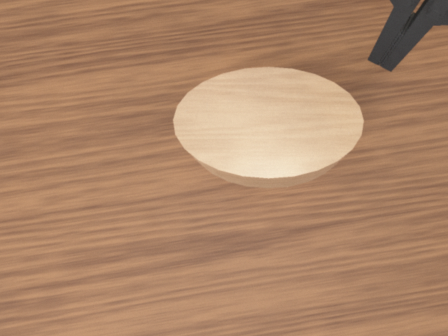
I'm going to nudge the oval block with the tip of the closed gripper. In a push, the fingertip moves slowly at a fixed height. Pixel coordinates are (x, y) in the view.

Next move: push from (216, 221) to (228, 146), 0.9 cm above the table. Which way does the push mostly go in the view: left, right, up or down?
up

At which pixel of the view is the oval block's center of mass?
(268, 132)

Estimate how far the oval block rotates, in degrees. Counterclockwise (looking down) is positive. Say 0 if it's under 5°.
-23
